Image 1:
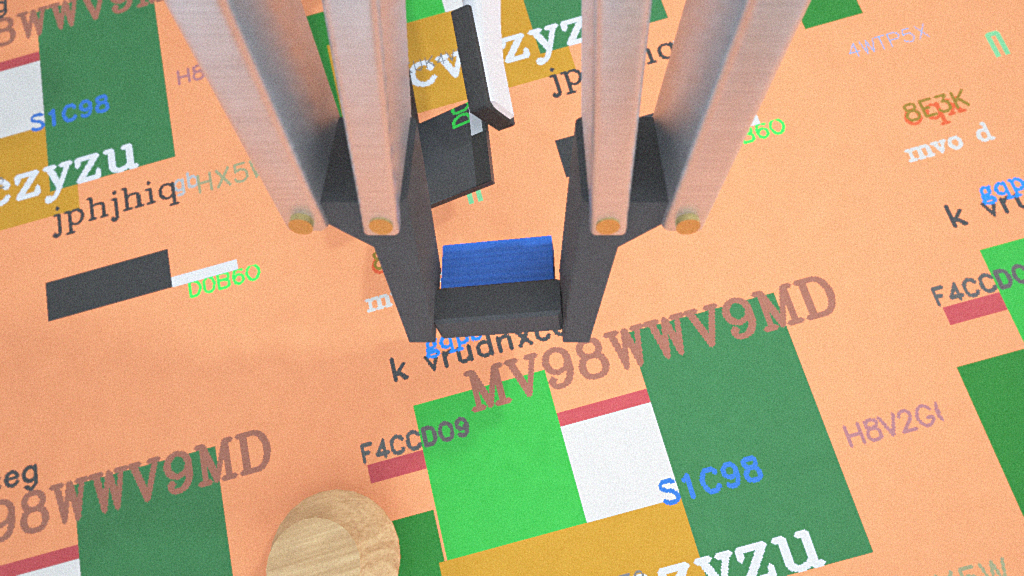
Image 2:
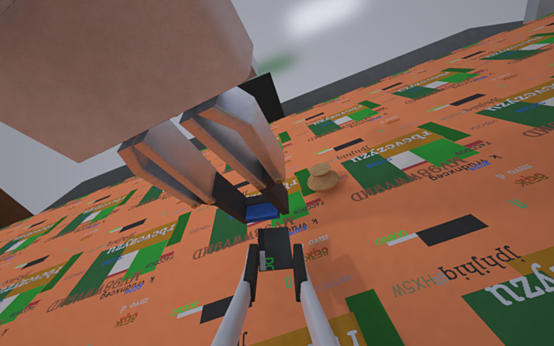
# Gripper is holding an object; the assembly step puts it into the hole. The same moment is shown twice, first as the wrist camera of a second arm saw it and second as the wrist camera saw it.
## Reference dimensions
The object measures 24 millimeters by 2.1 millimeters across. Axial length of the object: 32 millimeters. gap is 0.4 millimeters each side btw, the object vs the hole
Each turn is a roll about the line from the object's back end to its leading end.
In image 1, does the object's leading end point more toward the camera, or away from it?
Toward
